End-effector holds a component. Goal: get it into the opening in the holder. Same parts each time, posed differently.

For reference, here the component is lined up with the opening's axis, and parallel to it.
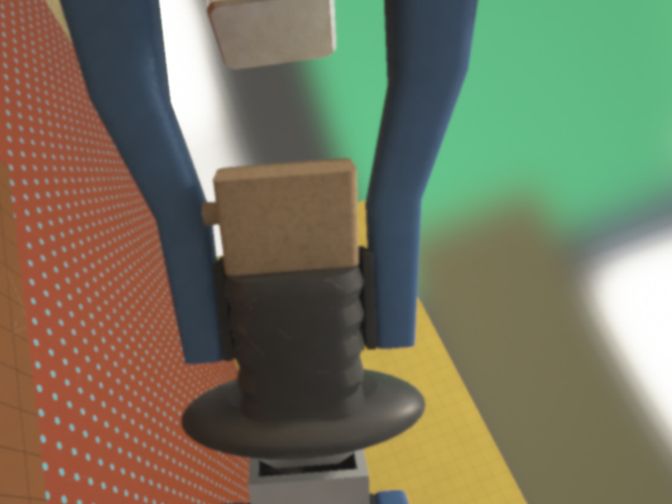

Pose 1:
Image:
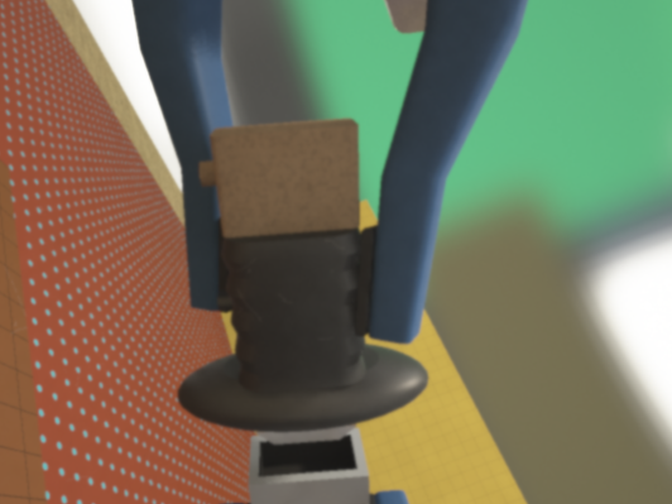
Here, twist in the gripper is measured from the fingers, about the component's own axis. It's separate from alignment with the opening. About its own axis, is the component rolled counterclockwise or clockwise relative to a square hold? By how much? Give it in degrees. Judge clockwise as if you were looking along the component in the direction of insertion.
counterclockwise, 28°

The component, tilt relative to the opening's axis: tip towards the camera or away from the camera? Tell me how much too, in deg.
towards, 1°

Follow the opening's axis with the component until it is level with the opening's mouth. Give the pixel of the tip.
(308, 455)

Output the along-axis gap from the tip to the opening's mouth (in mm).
7 mm

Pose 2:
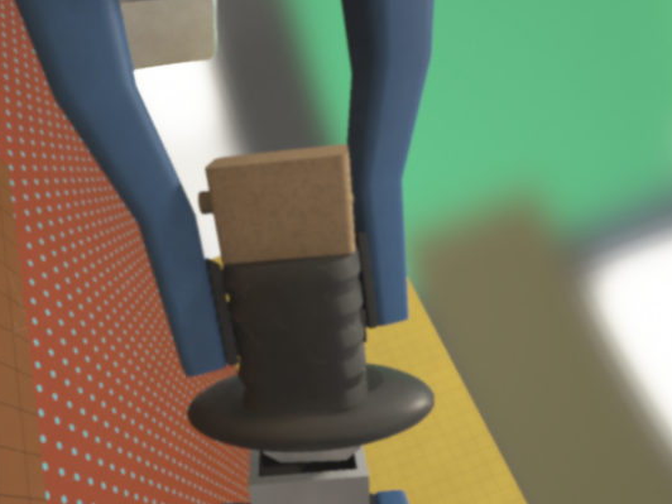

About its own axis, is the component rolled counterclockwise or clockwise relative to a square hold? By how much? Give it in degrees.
clockwise, 25°

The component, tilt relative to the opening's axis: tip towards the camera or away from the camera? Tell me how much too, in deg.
towards, 2°

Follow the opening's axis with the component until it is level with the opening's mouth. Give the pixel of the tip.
(314, 458)

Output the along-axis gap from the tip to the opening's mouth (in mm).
2 mm

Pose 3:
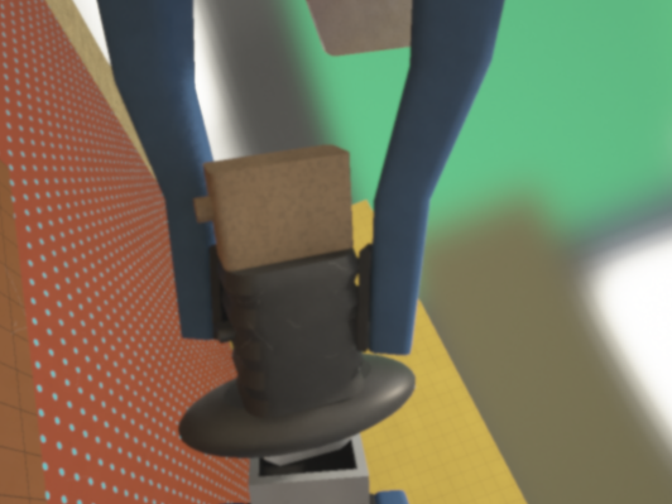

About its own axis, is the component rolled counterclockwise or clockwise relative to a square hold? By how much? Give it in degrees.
counterclockwise, 31°

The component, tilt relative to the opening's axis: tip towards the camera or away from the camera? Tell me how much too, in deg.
0°

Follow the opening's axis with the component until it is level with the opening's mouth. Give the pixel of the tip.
(306, 453)

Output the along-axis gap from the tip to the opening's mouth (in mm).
2 mm

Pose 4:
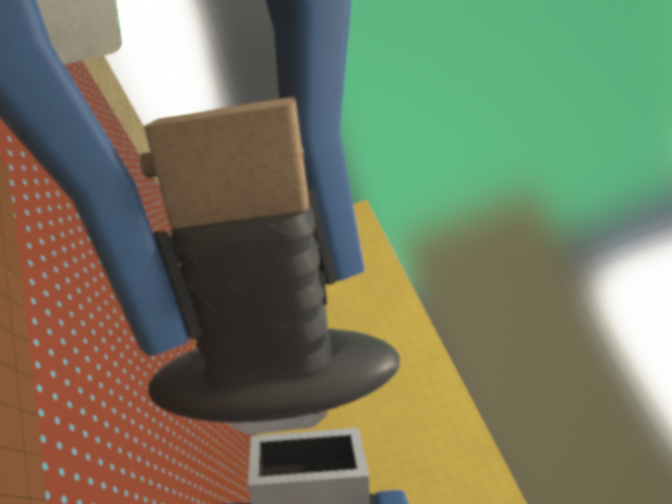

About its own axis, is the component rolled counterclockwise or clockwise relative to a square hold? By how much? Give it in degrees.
clockwise, 32°

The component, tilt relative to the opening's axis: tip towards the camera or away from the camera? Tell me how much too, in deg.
0°

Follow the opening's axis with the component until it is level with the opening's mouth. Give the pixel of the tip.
(285, 456)

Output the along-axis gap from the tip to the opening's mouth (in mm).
10 mm
